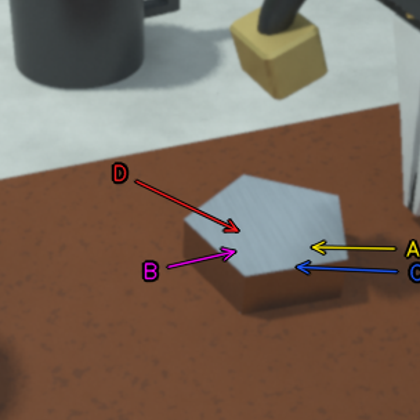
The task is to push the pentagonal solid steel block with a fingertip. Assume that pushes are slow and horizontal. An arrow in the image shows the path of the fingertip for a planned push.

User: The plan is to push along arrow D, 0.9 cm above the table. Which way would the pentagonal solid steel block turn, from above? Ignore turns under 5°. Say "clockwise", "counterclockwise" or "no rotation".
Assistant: no rotation
